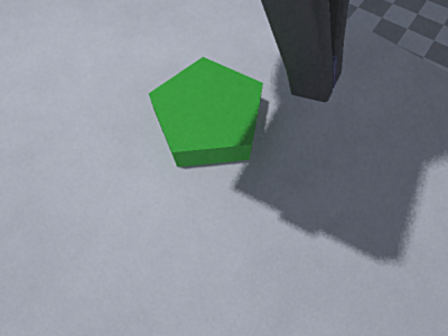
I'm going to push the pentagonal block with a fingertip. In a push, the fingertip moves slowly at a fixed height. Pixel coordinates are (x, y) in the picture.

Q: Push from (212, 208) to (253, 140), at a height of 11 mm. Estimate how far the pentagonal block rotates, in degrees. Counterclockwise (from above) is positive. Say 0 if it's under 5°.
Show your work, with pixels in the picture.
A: In the picture, it goes mostly up.
The center of mass is at (208, 112).
The push's line passes right of the center of mass.
Pushing up, right of the center of mass, turns it counterclockwise.
Answer: 31
